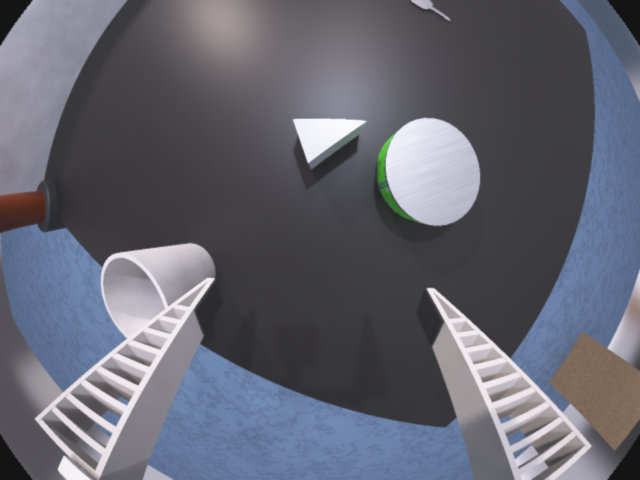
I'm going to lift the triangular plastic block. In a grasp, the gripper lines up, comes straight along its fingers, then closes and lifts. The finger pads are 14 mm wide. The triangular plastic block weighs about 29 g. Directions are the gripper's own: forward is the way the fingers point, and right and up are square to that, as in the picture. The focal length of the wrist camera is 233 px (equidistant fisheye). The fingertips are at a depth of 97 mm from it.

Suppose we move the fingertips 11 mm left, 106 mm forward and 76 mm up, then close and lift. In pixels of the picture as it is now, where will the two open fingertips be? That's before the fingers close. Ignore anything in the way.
[255, 124] and [373, 127]

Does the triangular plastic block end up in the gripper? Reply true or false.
true
